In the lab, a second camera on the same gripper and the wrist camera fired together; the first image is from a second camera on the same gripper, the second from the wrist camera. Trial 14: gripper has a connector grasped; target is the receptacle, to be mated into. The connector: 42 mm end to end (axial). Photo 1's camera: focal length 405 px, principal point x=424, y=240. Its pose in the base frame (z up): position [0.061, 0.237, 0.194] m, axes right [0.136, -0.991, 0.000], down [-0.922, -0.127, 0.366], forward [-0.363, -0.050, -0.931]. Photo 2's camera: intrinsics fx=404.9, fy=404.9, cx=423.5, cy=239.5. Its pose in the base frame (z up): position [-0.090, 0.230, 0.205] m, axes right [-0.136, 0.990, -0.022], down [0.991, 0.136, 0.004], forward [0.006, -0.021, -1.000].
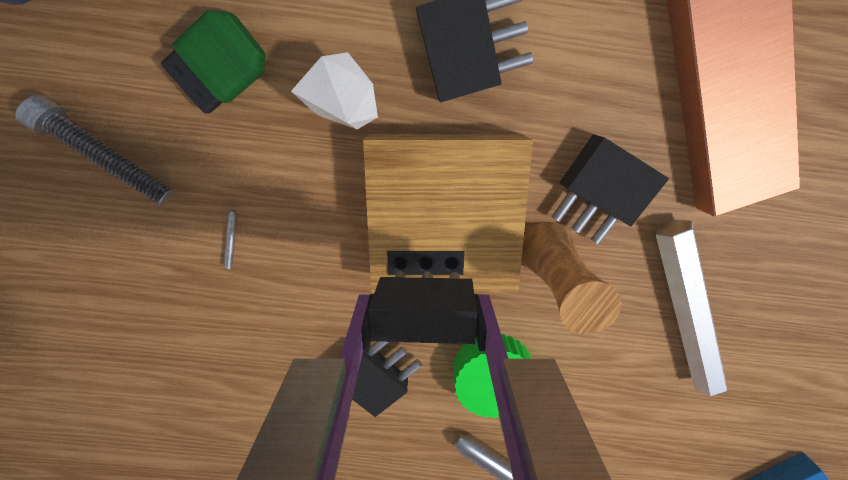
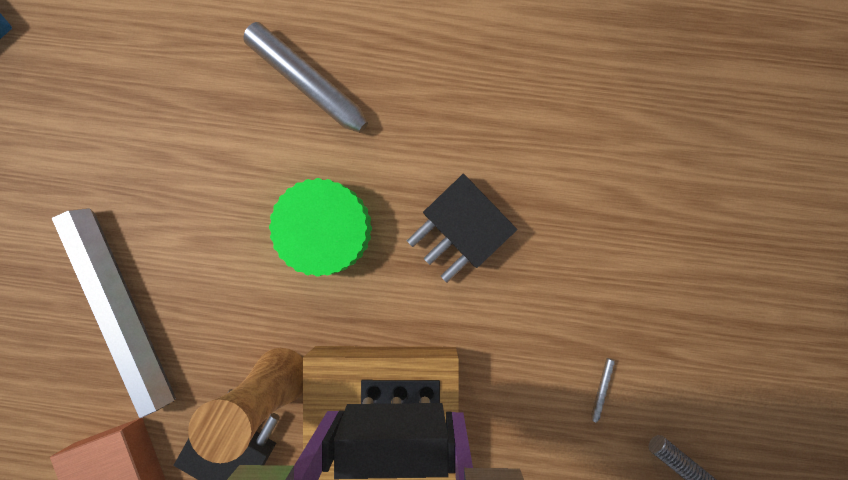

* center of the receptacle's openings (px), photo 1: x=425, y=264
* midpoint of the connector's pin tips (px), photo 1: x=427, y=276
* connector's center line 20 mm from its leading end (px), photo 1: x=425, y=297
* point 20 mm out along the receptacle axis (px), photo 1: x=425, y=284
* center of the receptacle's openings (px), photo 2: x=400, y=394
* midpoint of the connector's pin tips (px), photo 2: x=396, y=402
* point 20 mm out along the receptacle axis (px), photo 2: x=396, y=413
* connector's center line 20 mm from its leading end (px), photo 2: x=394, y=425
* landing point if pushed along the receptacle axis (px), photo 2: x=398, y=392
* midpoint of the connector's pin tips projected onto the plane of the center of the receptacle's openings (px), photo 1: x=427, y=265
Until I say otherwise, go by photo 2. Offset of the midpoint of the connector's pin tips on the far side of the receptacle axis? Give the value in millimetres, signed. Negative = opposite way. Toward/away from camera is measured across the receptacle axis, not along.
-0.6
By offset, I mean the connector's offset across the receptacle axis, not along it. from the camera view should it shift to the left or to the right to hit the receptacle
to the right
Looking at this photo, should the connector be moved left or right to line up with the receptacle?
It should be moved right.
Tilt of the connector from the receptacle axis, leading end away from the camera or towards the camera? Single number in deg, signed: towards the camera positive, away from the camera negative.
1
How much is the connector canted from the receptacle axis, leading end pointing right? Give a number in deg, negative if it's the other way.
-3
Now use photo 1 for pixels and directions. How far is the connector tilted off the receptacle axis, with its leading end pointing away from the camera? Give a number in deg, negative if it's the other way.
2
